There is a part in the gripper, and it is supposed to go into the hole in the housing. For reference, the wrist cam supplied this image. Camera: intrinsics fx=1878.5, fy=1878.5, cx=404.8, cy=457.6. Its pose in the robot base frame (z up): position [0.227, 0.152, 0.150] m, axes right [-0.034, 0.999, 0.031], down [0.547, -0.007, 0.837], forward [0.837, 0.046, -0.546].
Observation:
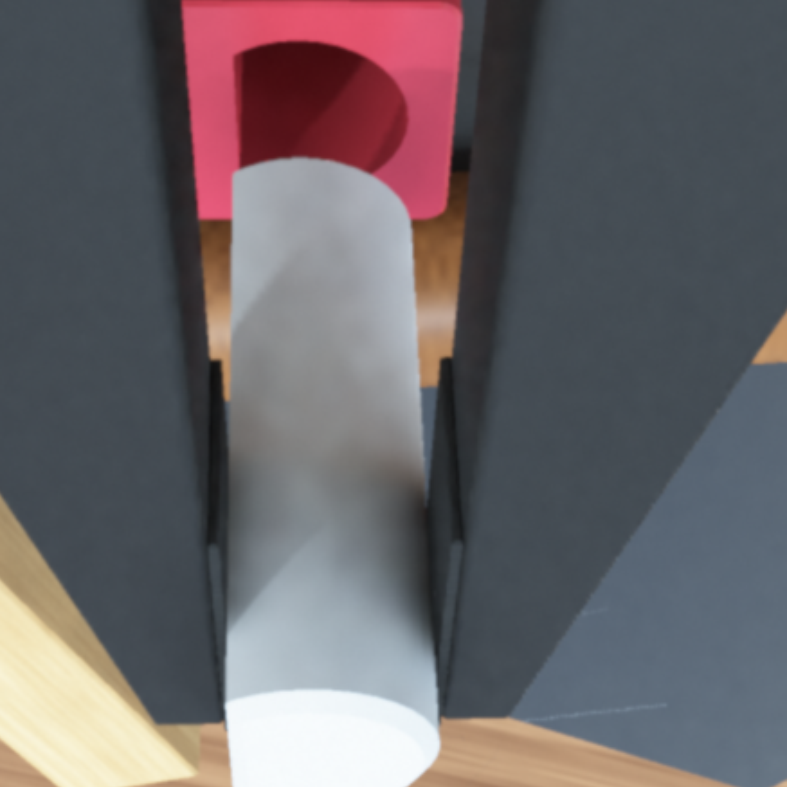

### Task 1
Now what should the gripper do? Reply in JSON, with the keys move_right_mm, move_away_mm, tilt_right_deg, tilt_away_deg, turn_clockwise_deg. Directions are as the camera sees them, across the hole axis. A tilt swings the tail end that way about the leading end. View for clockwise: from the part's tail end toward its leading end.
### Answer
{"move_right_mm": 0.0, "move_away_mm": -0.1, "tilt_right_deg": -1, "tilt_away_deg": 0, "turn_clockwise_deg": 0}

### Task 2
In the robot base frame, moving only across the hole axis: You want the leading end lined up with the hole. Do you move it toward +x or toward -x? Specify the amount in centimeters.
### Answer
0.0 cm

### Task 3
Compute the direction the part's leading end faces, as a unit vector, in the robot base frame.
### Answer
[0.00, -0.01, -1.00]

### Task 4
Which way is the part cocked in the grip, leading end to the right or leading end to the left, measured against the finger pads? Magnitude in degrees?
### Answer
0°

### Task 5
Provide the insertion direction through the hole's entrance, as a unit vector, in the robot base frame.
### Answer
[0.00, 0.00, -1.00]
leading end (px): x=299, y=224
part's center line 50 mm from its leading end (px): x=306, y=738
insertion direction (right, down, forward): [-0.03, -0.84, 0.55]
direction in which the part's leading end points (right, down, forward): [-0.04, -0.84, 0.55]
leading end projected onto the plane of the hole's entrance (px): x=299, y=120
